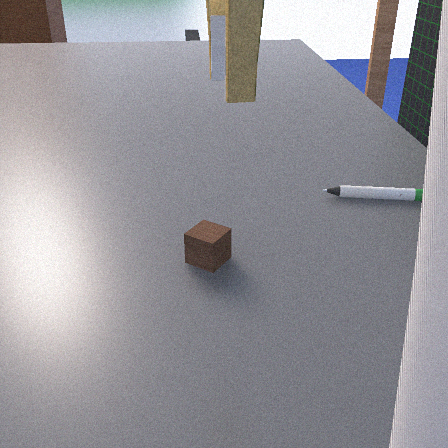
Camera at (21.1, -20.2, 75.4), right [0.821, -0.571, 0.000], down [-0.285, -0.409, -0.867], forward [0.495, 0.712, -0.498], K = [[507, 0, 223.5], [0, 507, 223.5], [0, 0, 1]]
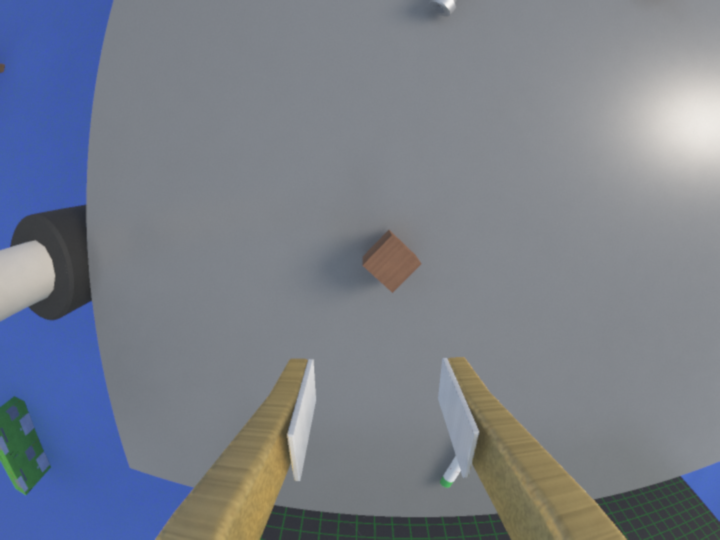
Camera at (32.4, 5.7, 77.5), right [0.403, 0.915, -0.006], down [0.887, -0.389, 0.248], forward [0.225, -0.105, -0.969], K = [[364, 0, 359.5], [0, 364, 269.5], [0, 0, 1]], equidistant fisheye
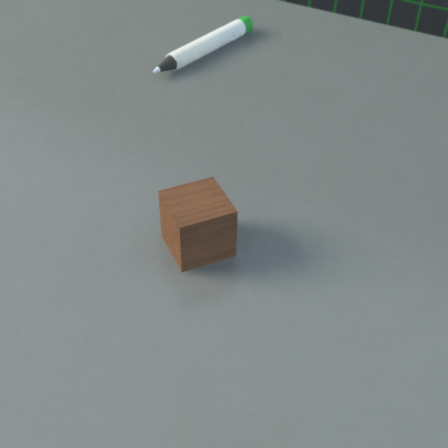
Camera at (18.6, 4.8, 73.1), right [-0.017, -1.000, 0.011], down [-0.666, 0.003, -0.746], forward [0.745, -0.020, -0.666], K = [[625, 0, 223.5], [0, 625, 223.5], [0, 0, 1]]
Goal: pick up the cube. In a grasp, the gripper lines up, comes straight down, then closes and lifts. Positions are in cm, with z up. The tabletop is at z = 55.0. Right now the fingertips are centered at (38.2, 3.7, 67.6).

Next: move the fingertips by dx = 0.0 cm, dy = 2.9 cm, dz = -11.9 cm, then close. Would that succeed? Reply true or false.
false

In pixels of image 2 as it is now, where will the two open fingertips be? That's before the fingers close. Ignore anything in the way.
(380, 261) and (444, 261)

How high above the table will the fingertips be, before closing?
0.7 cm
